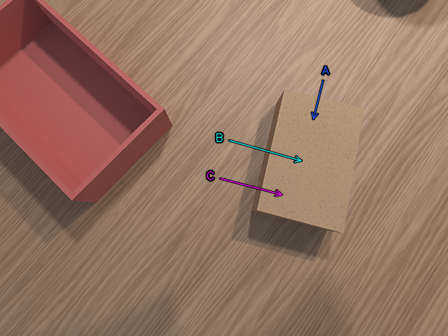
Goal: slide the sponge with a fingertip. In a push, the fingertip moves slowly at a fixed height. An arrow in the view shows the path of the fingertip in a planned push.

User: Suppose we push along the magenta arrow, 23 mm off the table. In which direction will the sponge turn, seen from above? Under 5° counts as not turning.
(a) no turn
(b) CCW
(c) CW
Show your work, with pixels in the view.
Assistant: The push goes from (220, 178) to (281, 194).
In the view, it goes mostly right.
The center of mass is at (306, 160). Projected to the push's height, it's at (310, 158).
The push's line passes below the center of mass.
Pushing right, below the center of mass, turns it counterclockwise.
Answer: b
